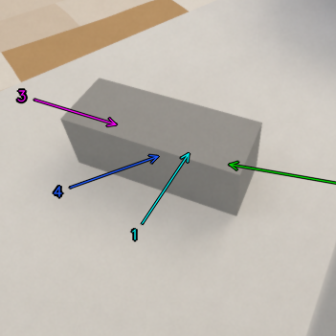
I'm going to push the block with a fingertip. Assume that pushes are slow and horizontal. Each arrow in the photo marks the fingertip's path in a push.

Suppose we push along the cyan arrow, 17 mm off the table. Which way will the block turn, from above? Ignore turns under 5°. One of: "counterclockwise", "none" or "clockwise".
counterclockwise
